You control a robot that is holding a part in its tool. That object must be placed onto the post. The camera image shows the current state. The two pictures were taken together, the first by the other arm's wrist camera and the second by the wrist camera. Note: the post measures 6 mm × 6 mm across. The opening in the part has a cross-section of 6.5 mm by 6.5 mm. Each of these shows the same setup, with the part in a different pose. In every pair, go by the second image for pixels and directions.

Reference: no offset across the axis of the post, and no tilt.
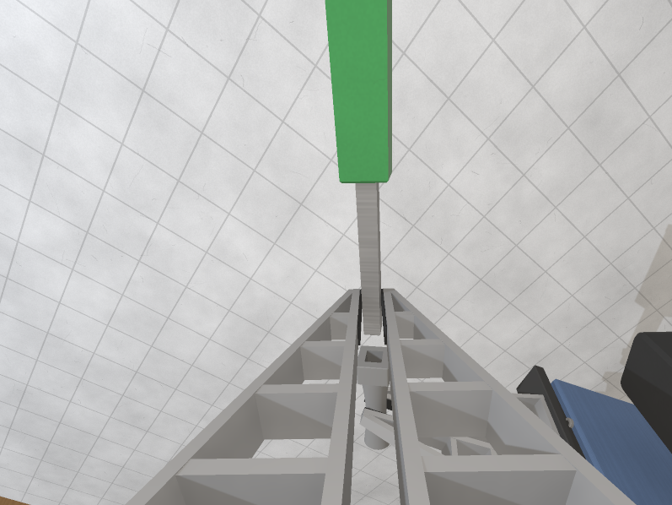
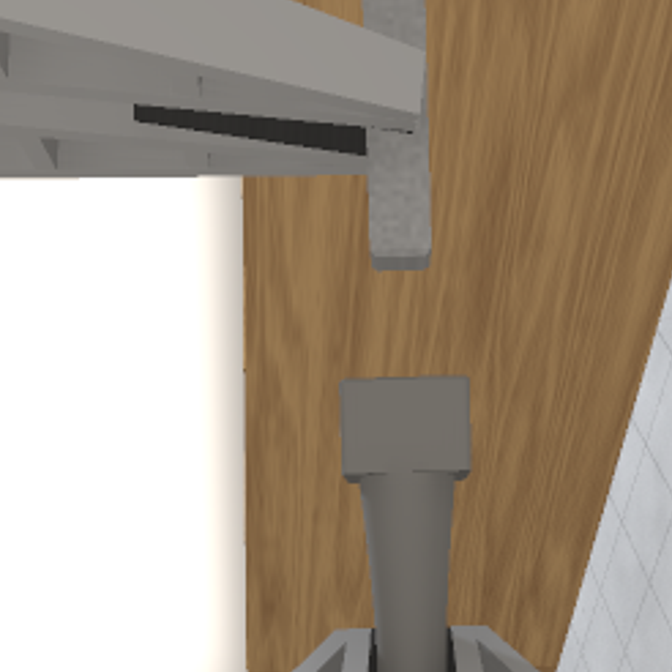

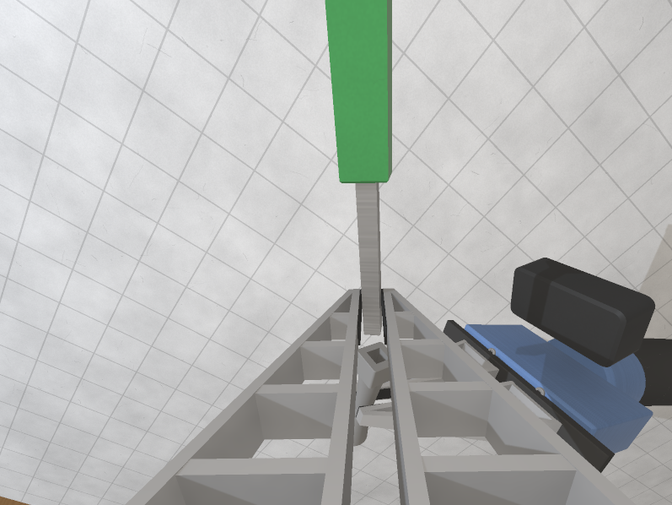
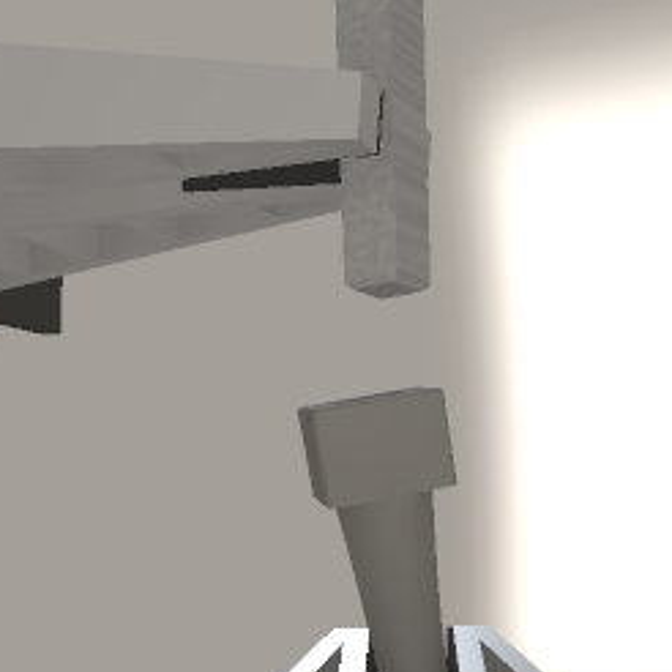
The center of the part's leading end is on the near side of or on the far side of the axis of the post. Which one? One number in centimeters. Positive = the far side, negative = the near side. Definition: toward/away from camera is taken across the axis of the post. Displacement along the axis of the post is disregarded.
-0.06
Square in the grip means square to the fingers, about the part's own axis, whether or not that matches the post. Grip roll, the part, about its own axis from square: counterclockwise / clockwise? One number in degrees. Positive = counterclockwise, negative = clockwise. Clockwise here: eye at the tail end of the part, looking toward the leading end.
-12.0
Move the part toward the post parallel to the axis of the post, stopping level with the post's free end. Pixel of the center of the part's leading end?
(363, 289)
